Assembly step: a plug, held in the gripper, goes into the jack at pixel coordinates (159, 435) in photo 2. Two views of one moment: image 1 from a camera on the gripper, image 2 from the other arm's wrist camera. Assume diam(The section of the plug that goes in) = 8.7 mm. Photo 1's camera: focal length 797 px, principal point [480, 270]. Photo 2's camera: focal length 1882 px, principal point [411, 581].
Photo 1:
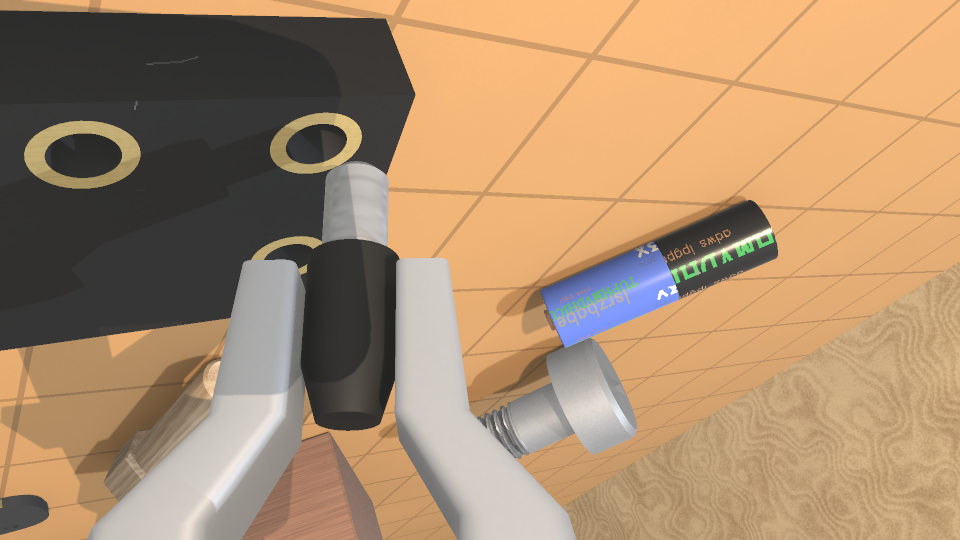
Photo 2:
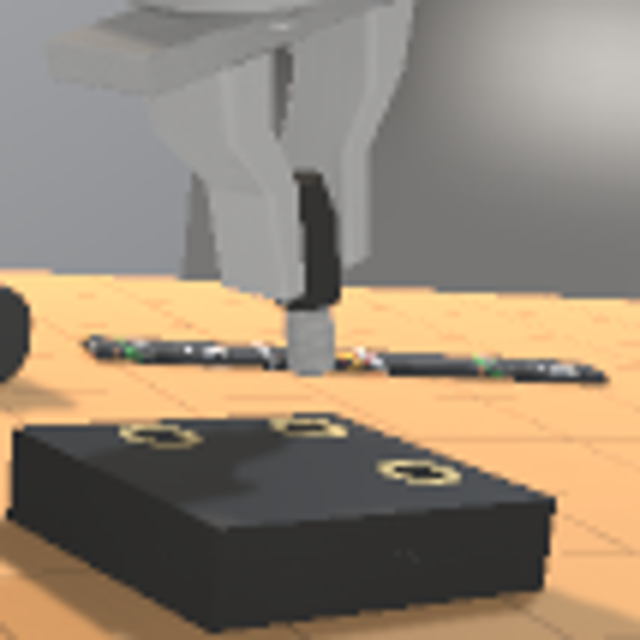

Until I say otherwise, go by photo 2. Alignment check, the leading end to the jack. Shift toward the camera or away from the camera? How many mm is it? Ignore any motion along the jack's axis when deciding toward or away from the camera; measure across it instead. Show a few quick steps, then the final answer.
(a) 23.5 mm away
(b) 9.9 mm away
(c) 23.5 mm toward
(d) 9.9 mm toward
Photo 2: leading end at [312, 370], jack at [159, 435]
Photo 1: leading end at [357, 173], jack at [84, 156]
Let g be the gap along the axis, d the offset away from photo 2's camera, and s the offset to the right in photo 2
s ≈ 25.0 mm
In photo 2 it looks 14.1 mm out along the axis: 0.97 g + 0.22 d - 0.01 s = 14.1
In photo 1 it looks 4.8 mm out along the axis: 0.77 g - 0.51 d + 0.38 s = 4.8
Solving: g = 9.5 mm, d = 23.5 mm
Answer: c

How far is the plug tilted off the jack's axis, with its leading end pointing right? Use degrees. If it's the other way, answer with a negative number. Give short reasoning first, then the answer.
Leading end at [312, 370]
30 mm back along its center line: [301, 210]
If it were straight, that would be at [330, 201]
The difference has a component of 29.3 px left
At about 5.81 px/mm, that's 29.3 / 5.81 = 5.0 mm
Its rear end leans asin(5.0 / 30) = 10° that way, so its leading end points right
Answer: +10

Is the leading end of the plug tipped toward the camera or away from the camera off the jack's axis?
away
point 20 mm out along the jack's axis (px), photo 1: [103, 285]
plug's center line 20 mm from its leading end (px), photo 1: [352, 302]
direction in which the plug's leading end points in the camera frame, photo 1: [-0.04, -0.89, 0.46]
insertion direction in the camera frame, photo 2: [-0.12, 0.95, 0.28]
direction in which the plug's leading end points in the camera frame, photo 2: [0.03, 0.86, 0.52]
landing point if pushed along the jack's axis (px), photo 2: [306, 421]
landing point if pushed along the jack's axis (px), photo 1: [341, 123]

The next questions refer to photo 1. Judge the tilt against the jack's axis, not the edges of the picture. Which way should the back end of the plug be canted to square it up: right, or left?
It should be canted right.

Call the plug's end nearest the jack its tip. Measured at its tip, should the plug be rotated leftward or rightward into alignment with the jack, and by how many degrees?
Leftward, 17°
